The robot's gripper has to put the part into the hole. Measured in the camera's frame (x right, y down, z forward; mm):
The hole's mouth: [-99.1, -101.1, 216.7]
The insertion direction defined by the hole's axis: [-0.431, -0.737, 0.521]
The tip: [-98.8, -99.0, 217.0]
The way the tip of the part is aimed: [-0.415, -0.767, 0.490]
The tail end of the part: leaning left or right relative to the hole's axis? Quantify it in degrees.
1° left
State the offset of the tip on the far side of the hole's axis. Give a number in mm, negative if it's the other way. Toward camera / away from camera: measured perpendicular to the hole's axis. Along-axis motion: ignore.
1.4
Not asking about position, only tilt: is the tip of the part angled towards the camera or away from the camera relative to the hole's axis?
towards
